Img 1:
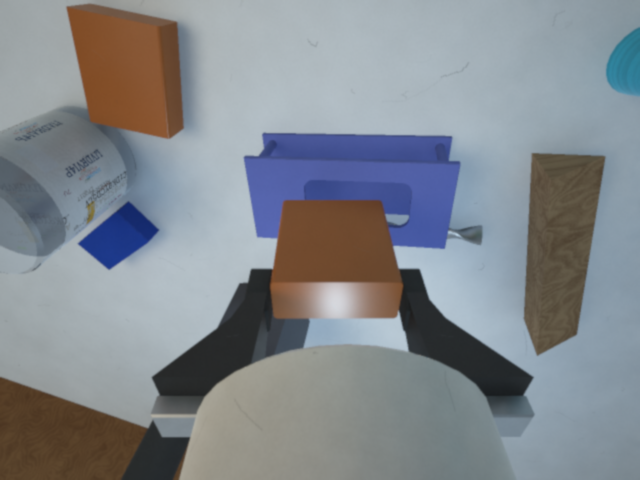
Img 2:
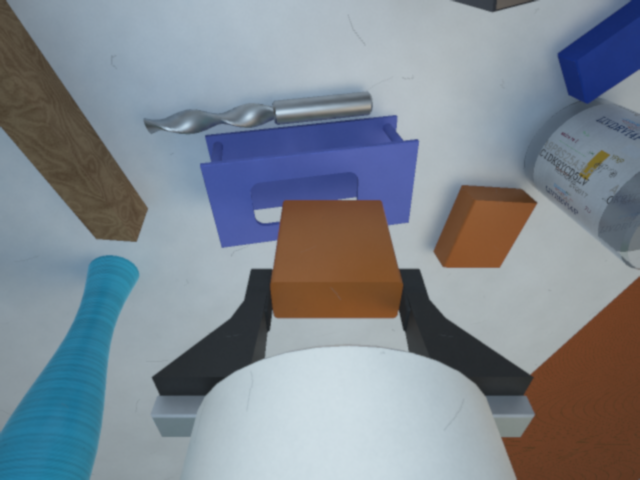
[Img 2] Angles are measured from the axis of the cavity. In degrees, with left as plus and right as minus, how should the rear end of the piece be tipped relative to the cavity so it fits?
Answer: -9°
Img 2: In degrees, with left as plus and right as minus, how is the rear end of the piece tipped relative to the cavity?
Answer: +9°
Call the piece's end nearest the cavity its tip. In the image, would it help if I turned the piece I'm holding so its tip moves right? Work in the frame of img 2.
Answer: No
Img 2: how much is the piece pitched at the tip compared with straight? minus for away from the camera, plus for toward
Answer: -3°
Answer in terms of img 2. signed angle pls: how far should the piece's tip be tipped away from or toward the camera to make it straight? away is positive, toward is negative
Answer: -3°
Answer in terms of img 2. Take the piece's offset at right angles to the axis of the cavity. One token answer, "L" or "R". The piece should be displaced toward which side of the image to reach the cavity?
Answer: L
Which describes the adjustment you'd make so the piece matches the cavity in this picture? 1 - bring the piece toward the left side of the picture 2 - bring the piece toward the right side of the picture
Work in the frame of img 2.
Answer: 1
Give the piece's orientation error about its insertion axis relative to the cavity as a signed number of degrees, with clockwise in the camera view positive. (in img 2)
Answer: 3°
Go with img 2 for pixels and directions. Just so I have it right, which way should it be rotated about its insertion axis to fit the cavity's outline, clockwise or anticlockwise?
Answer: Anticlockwise
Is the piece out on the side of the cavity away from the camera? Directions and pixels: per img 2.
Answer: Yes
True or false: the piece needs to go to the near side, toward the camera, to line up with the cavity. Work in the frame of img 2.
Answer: True
